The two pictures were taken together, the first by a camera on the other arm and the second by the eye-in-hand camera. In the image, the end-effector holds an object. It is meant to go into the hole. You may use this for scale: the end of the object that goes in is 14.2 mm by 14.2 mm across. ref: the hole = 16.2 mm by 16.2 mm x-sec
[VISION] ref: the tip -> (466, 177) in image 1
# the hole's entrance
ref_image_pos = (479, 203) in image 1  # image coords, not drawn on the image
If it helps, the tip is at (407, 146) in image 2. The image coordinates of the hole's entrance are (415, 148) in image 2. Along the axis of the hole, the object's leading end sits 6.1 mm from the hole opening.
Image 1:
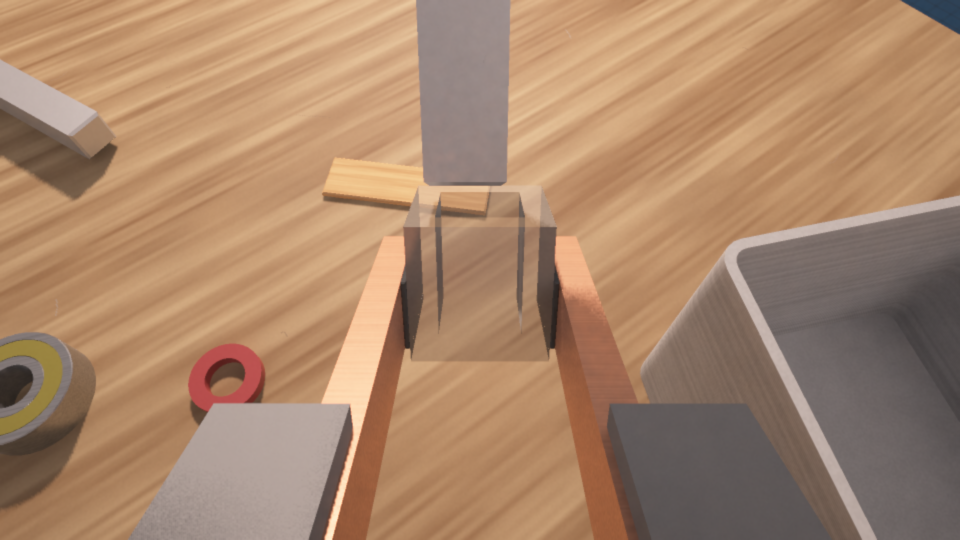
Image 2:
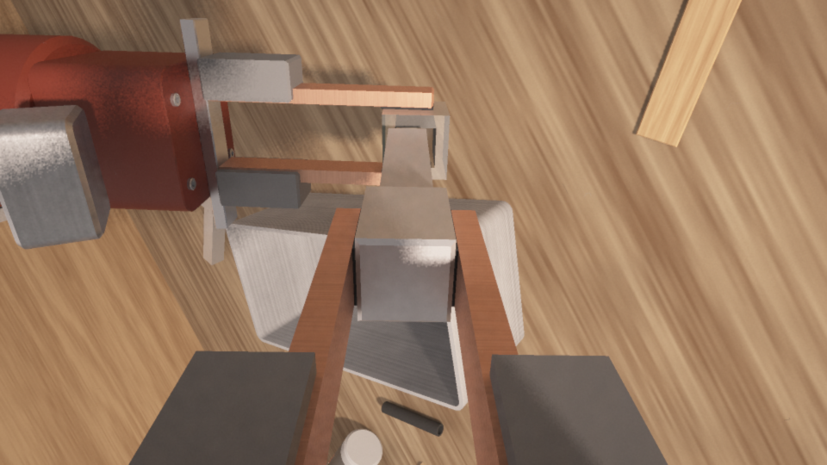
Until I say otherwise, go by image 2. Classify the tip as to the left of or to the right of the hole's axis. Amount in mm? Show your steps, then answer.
Tip at (407, 146), hole at (415, 148)
Gap along the axis ≈ 6.1 mm
Pushed straight in, it lands at (407, 141)
Its miss has a component of 8.1 px left
Scale that way ≈ 2.52 px/mm
Offset = 8.1 / 2.52 = 3.2 mm
Answer: 3.2 mm left
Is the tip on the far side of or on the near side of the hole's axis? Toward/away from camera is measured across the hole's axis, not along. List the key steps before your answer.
Image 2: tip at (407, 146), hole at (415, 148)
Image 1: tip at (466, 177), hole at (479, 203)
Let g be the gap along the axis, d the offset away from image 2's camera, and s the offset to the right in image 2
s ≈ -3.2 mm
In image 2 it looks -0.9 mm out along the axis: 0.28 g + 0.96 d + 0.03 s = -0.9
In image 1 it looks 4.9 mm out along the axis: 0.96 g + 0.01 d + 0.29 s = 4.9
Solving: g = 6.1 mm, d = -2.6 mm
Answer: near side
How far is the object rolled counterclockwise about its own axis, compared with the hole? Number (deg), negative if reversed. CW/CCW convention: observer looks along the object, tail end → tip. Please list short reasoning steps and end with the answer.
Across its tip, its midline runs from (391, 145) to (422, 146)
Matched to the hole, that would run from (391, 145) to (422, 146)
So it's rolled about 0°
Answer: 0
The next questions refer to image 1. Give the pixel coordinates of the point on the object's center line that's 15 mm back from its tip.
(465, 91)
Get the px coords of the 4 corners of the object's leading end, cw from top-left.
(434, 168), (498, 168), (501, 186), (429, 186)
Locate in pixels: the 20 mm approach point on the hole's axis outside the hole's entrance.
(479, 95)
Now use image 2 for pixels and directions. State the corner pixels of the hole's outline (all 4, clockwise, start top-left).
(395, 127), (436, 128), (434, 167), (394, 167)
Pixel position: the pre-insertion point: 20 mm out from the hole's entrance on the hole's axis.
(415, 164)
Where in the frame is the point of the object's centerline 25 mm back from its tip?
(406, 167)
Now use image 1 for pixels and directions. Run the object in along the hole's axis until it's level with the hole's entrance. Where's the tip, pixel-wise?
(466, 209)
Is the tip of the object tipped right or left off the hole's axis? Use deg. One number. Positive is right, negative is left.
0
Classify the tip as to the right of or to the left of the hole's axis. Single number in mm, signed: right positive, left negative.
-2.6
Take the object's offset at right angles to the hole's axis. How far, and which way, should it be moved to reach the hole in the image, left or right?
2.6 mm right
